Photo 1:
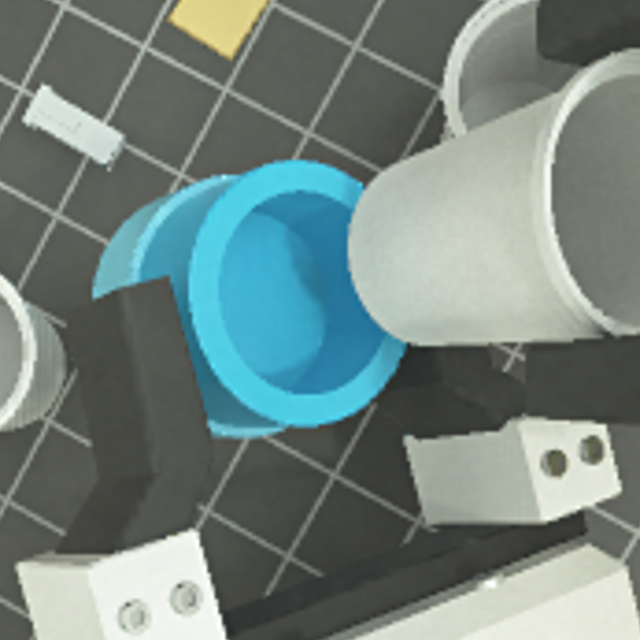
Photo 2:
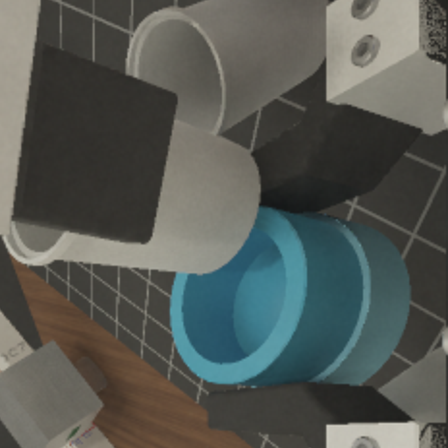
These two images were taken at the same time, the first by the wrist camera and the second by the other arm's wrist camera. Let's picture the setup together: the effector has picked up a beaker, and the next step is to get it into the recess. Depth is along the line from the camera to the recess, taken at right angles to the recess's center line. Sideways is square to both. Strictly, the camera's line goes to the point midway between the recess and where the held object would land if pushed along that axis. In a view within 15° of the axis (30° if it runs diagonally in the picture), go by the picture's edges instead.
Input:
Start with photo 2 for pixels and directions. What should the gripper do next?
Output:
Move the beaker 17 mm toward the bottom of the picture and 8 mm toward the viewer. Then push it straight in.
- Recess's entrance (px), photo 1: [307, 293]
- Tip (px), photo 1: [424, 253]
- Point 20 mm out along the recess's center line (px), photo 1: [389, 275]
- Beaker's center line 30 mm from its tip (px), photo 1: [572, 218]
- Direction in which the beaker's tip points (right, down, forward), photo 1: [-0.41, -0.03, 0.91]
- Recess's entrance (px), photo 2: [229, 296]
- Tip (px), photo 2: [209, 210]
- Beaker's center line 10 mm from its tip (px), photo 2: [175, 201]
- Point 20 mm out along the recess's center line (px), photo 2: [160, 285]
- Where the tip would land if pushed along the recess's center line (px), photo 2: [224, 213]
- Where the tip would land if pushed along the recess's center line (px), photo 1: [406, 257]
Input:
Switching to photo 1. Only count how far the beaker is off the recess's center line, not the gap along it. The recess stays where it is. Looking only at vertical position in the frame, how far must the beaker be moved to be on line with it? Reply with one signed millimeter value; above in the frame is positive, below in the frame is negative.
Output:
-2 mm
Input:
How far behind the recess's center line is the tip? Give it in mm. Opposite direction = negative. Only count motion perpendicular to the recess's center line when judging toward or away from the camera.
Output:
19
